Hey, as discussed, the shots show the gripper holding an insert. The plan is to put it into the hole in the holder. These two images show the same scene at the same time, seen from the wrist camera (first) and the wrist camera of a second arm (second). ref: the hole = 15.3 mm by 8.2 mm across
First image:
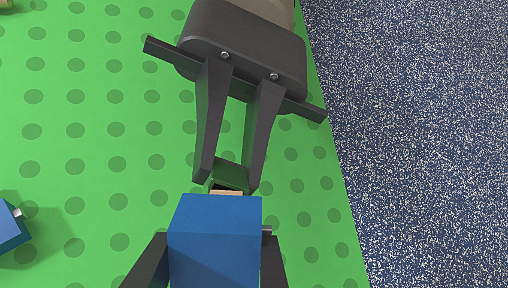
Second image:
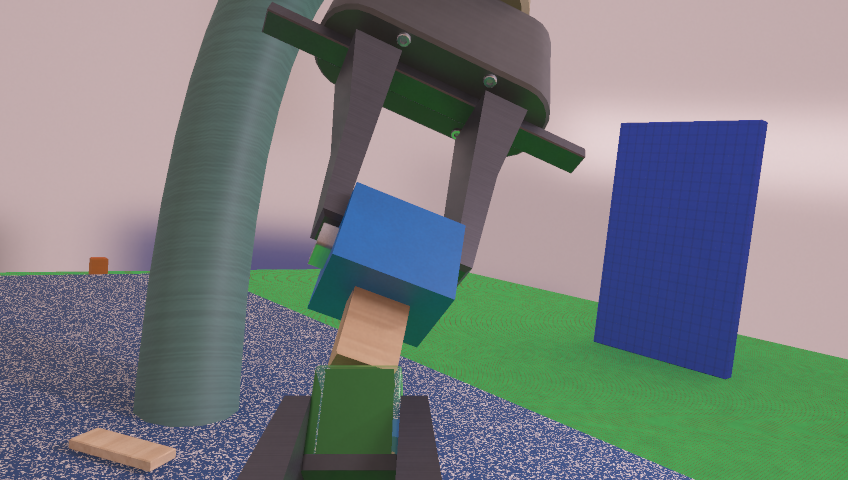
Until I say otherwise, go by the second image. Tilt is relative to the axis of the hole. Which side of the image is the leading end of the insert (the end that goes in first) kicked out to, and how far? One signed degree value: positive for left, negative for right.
9°
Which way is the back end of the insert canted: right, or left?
It's canted right.
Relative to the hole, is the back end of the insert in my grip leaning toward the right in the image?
Yes
